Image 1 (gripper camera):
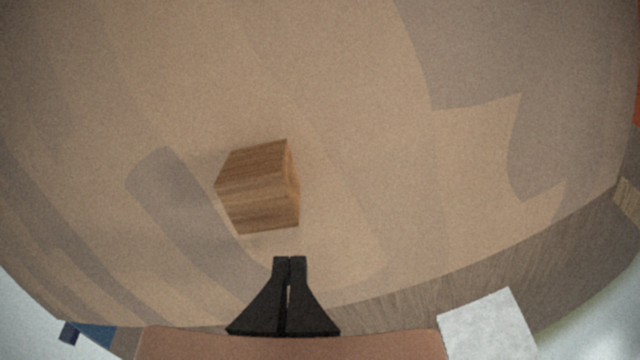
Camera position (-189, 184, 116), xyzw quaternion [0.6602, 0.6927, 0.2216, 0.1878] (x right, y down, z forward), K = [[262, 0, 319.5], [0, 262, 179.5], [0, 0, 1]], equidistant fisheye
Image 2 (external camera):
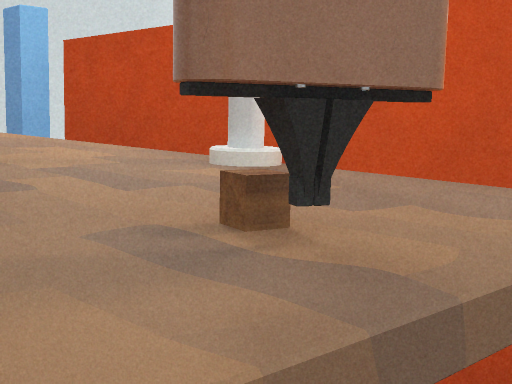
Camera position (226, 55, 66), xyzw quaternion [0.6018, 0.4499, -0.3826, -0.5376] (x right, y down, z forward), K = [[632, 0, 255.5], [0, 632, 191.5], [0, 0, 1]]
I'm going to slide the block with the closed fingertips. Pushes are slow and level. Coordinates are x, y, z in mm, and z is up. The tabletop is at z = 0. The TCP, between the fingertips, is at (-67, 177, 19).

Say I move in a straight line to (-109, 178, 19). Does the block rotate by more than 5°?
Yes
